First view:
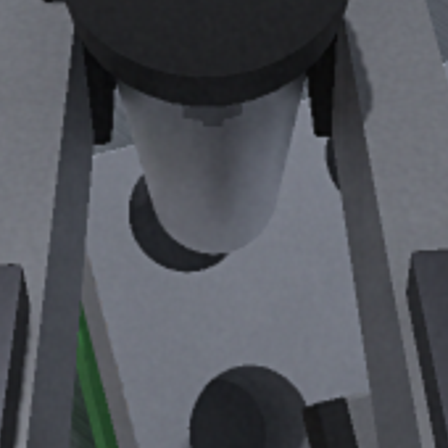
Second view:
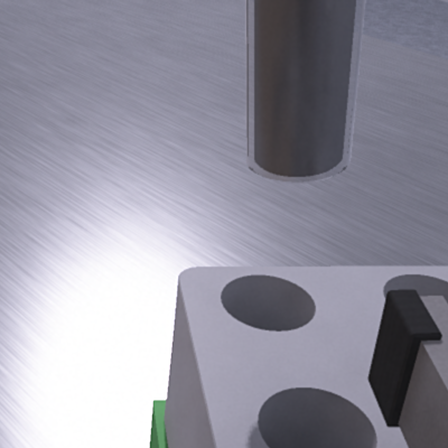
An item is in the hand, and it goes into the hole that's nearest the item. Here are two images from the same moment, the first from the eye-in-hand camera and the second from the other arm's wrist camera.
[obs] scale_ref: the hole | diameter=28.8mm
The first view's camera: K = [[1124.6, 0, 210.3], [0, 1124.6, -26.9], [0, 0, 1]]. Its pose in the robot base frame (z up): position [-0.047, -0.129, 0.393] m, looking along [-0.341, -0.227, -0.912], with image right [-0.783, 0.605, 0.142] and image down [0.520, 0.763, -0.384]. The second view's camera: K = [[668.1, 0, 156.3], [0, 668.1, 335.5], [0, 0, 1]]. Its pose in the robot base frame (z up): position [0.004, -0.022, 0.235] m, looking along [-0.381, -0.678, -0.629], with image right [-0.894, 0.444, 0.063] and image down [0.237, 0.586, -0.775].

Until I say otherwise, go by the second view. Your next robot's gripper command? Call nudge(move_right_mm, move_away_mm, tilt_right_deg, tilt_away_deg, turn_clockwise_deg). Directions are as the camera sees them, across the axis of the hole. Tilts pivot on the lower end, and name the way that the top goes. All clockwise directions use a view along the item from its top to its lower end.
nudge(-0.2, 4.5, 9, 1, 0)
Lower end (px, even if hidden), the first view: [214, 190]
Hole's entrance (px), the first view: [187, 212]
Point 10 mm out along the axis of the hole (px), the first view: [192, 204]
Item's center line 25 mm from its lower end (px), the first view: [213, 163]
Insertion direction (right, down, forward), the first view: [-0.14, 0.38, 0.91]
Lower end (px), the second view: [297, 163]
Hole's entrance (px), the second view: [268, 301]
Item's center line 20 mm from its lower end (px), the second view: [301, 82]
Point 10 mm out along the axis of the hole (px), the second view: [273, 274]
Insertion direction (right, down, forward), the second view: [-0.06, 0.78, 0.63]
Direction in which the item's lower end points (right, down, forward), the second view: [0.09, 0.79, 0.61]
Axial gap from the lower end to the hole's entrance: 46.6 mm
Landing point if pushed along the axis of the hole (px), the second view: [267, 310]
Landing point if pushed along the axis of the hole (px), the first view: [186, 230]
